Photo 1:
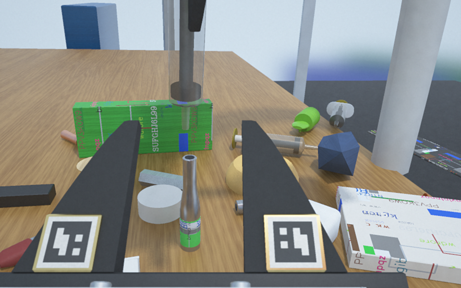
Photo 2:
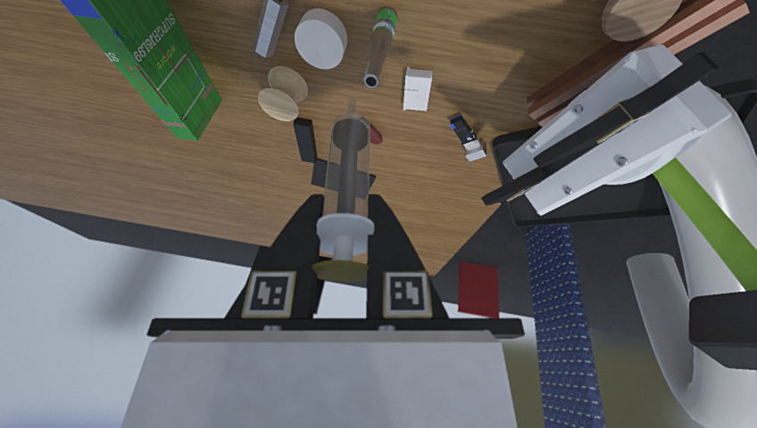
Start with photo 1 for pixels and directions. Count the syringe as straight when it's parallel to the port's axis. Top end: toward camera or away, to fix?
away
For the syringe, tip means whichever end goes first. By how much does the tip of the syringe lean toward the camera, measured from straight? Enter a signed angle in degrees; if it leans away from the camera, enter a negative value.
-9°
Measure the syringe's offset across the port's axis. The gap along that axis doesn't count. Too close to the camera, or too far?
Too far.
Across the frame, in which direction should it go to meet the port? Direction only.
right
